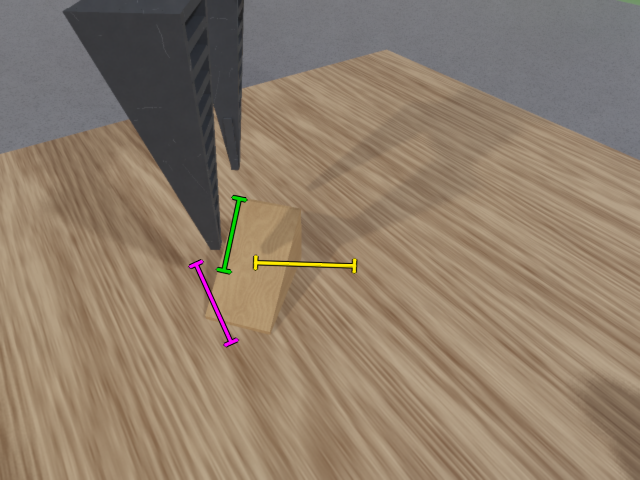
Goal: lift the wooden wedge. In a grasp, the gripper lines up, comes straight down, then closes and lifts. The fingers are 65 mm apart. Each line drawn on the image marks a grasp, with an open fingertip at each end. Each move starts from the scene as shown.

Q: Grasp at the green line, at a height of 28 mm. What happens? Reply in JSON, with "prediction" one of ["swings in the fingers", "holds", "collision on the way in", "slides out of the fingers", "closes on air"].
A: {"prediction": "slides out of the fingers"}

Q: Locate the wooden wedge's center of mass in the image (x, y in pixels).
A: (260, 259)

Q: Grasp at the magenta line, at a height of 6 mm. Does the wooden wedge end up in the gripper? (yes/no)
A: no
